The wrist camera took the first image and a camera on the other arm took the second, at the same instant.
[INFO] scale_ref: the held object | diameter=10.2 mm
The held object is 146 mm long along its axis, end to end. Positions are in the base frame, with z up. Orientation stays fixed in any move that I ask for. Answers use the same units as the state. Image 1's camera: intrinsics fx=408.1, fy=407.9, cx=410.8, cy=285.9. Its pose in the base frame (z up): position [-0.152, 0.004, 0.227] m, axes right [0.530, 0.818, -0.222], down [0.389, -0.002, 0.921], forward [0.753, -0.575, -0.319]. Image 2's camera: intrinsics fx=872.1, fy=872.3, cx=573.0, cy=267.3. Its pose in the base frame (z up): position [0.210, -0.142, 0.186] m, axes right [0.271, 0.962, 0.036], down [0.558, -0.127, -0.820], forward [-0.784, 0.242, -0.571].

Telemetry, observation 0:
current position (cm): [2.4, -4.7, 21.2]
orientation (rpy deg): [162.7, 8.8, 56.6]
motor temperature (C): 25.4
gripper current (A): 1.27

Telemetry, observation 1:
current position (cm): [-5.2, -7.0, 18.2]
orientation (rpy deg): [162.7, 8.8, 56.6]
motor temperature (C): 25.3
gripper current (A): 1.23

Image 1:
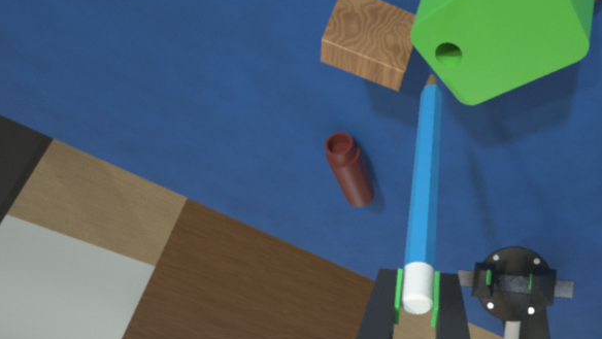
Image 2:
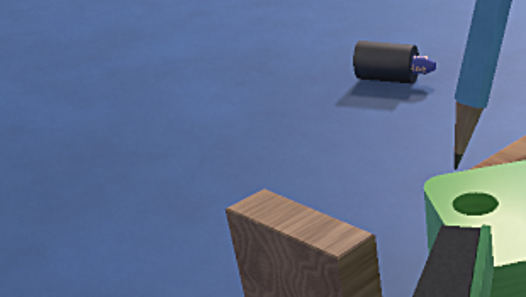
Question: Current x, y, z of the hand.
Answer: [-5.2, -7.0, 18.2]
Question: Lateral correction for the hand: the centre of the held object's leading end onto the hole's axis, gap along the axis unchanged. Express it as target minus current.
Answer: [0.2, 0.6, 0.0]
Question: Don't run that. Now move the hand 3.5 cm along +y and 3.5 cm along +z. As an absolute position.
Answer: [-5.2, -3.5, 21.7]
